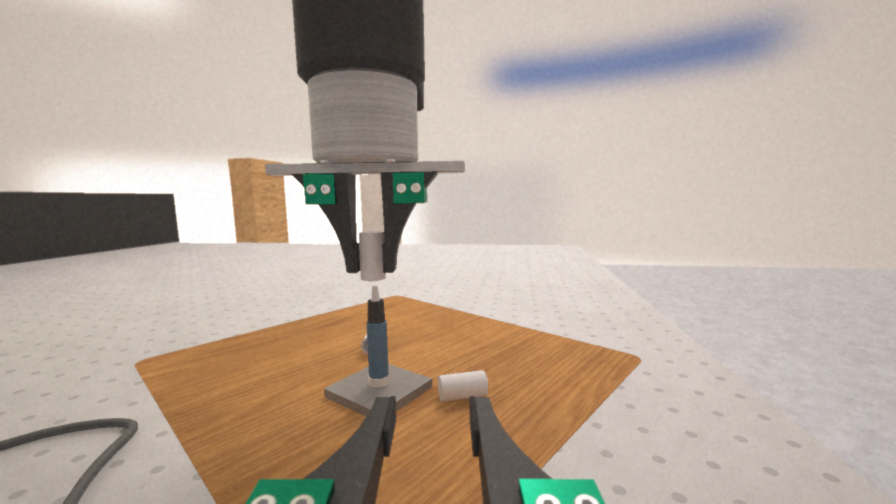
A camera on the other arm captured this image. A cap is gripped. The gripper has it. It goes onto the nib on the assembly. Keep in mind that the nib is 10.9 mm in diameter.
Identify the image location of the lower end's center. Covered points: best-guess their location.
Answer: (373, 278)
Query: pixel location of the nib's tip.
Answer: (374, 286)
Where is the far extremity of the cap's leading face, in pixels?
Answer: (373, 276)
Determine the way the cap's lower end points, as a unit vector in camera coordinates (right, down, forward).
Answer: [0.02, 0.99, 0.14]
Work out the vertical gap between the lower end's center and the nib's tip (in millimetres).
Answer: 5.1 mm
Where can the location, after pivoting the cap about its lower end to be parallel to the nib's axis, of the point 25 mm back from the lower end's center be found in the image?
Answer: (371, 237)
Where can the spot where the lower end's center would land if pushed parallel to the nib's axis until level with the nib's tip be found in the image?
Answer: (373, 287)
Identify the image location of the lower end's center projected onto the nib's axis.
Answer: (374, 277)
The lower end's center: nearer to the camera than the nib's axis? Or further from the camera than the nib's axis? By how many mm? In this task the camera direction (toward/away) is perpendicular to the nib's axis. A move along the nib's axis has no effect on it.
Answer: Unclear from this view: somewhere between 4.0 mm nearer and 8.0 mm further. I'd look again from closer, or from another side.
